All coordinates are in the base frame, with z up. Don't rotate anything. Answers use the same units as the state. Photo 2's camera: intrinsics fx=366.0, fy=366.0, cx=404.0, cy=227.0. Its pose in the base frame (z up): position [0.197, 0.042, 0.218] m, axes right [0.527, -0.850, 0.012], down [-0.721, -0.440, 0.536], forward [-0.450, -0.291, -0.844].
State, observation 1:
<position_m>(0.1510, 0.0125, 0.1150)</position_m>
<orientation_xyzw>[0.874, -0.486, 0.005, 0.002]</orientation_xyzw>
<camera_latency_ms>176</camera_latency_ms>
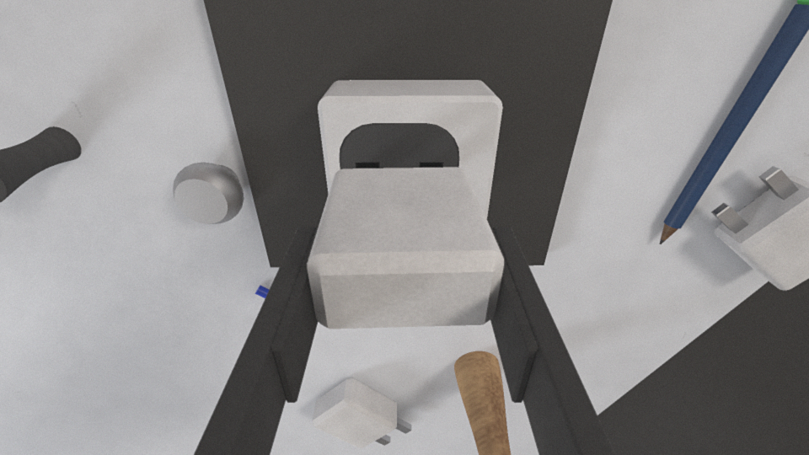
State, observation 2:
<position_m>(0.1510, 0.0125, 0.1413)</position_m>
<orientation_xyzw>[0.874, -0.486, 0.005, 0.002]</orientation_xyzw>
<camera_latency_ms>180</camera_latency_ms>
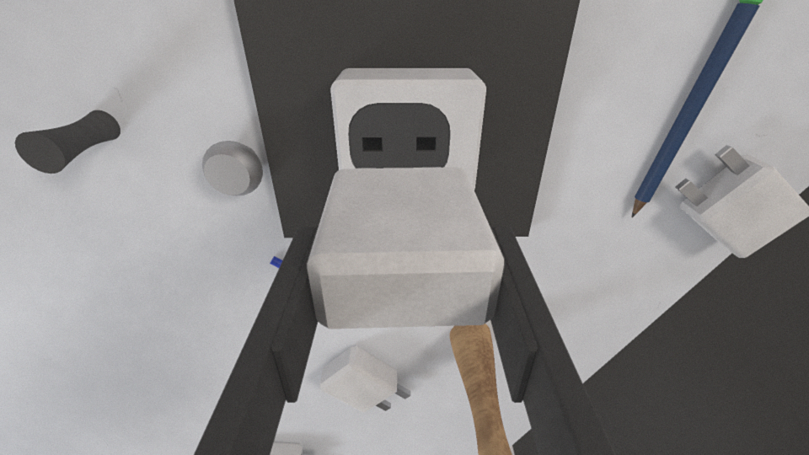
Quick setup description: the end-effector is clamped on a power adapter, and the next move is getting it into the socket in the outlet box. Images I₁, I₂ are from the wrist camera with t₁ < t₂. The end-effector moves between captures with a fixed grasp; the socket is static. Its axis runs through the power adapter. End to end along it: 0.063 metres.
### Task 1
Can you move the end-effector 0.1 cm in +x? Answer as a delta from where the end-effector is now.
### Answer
(0.0010, 0.0000, 0.0000)
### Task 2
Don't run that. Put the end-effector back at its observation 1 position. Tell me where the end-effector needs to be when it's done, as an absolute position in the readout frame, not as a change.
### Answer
(0.1510, 0.0125, 0.1150)
